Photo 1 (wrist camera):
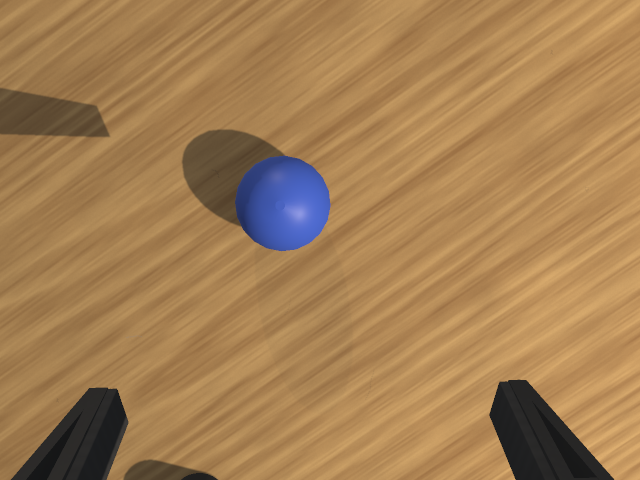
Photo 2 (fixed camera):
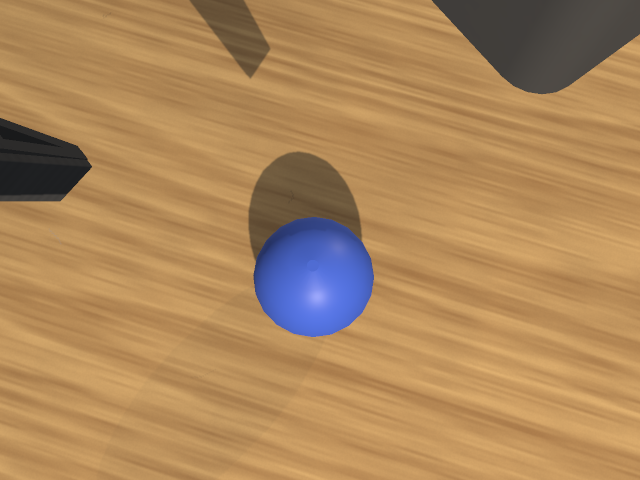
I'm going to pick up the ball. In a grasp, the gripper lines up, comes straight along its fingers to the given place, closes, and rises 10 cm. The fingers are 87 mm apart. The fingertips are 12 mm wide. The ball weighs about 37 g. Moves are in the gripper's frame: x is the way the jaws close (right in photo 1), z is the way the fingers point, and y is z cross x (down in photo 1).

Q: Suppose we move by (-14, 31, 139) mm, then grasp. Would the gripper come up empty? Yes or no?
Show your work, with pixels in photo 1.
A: Open fingertips: (199, 226) and (363, 224)
Their height above the table: 20 mm
Way in: clear.
The fingers overlap it by 23 mm from their tips.
Width at the pads: 46 mm
Once gripped, the pads press on it about 20° from head-on.
Weight: about 37 g
Center of mass: (283, 203)
The pads can hold that.
Answer: No

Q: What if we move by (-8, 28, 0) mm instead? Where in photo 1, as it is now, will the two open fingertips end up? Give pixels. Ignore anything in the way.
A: (117, 475) and (443, 467)

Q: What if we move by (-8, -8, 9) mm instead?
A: (93, 351) and (453, 345)

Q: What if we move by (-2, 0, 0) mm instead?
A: (115, 403) and (484, 396)

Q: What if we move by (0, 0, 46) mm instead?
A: (173, 285) and (443, 282)

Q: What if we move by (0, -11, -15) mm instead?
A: (84, 432) and (531, 423)
